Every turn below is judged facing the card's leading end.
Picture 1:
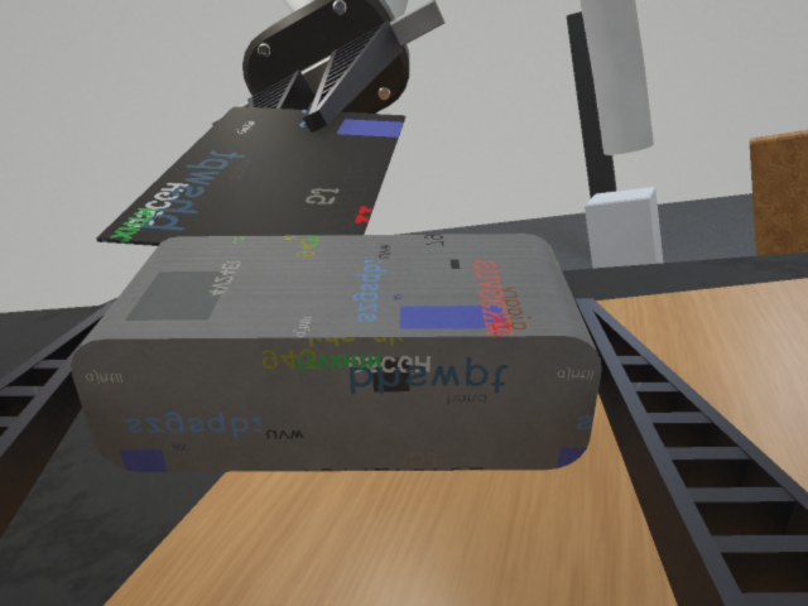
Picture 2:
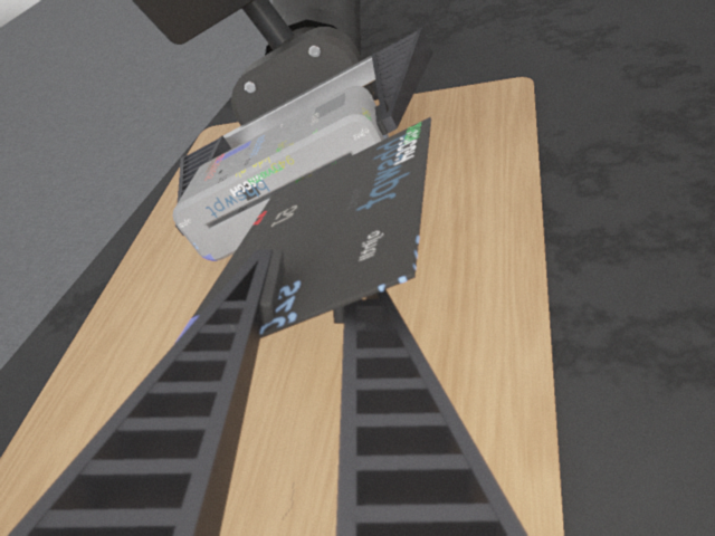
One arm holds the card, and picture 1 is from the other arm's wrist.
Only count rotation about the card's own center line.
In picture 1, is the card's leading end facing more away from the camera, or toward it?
toward
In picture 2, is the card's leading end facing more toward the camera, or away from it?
away
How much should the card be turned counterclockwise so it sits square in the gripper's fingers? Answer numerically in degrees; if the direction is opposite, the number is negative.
28
